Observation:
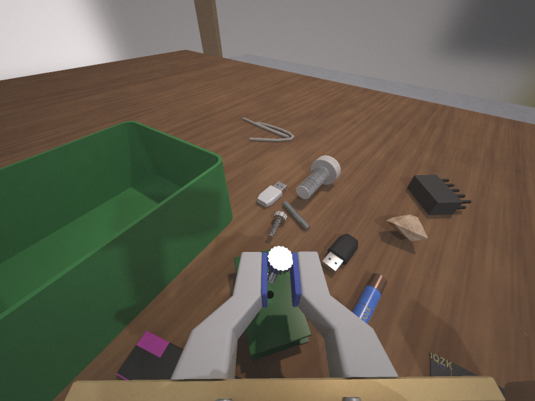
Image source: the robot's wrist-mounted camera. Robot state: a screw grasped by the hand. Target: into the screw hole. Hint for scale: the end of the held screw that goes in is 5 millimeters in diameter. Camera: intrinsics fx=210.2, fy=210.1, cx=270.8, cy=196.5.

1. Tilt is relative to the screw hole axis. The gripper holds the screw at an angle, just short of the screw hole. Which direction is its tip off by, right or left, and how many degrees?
Left, 10 degrees
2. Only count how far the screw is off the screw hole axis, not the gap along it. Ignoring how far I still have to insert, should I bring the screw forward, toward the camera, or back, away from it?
I should bring it back.
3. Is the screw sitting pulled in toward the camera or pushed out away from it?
Pulled in toward the camera, 1.8 mm.
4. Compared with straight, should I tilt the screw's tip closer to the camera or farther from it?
Closer to the camera.
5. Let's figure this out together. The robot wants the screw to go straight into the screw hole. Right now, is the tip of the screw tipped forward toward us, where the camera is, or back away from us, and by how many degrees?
Back away from us, 4 degrees.
